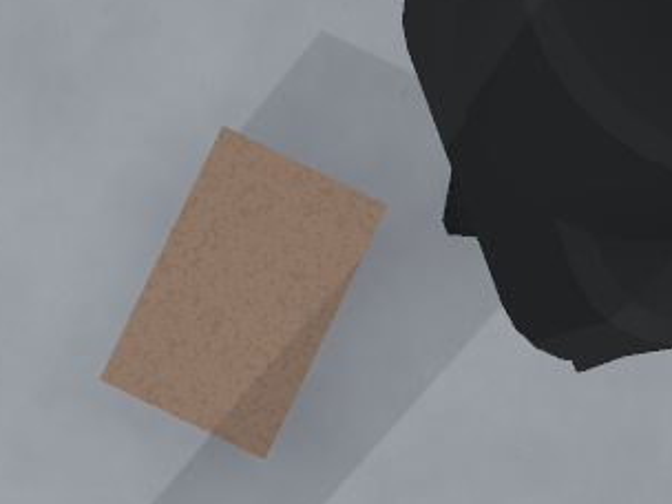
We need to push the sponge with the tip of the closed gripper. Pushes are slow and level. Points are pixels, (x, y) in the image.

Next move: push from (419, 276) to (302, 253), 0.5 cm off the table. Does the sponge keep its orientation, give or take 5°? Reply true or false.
false
